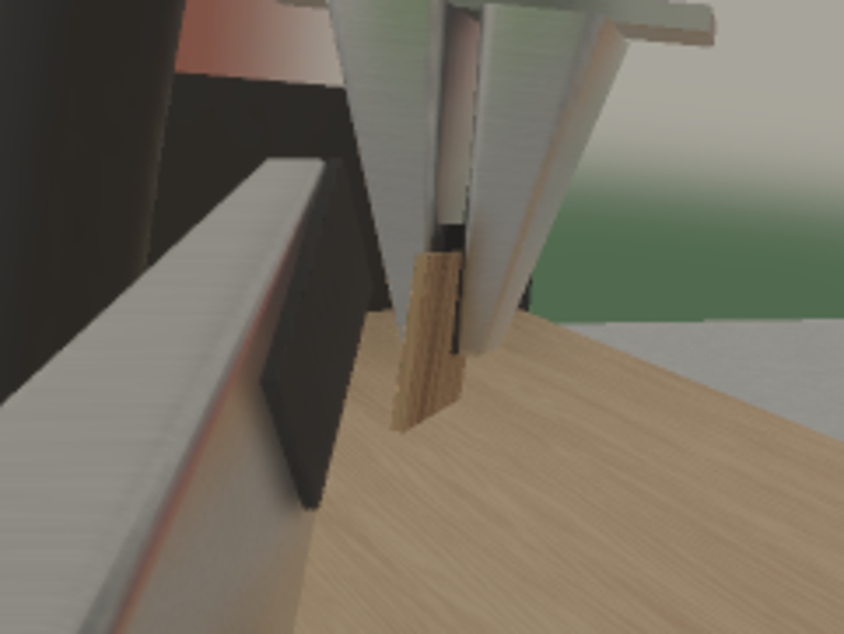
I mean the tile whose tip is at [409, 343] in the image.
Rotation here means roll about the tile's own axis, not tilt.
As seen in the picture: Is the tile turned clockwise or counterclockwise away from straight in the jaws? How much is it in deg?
2° clockwise

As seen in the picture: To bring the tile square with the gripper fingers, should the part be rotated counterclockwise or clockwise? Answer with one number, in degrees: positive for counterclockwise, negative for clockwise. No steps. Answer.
2
